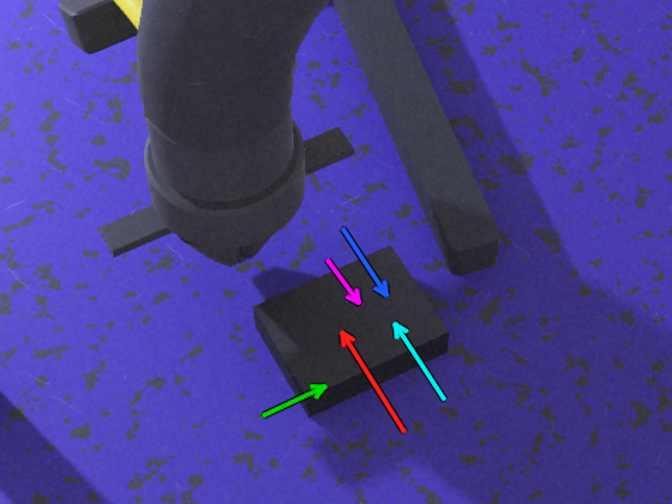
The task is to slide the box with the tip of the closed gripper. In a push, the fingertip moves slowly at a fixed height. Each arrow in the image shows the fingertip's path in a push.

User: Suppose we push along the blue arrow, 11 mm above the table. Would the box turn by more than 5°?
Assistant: Yes.
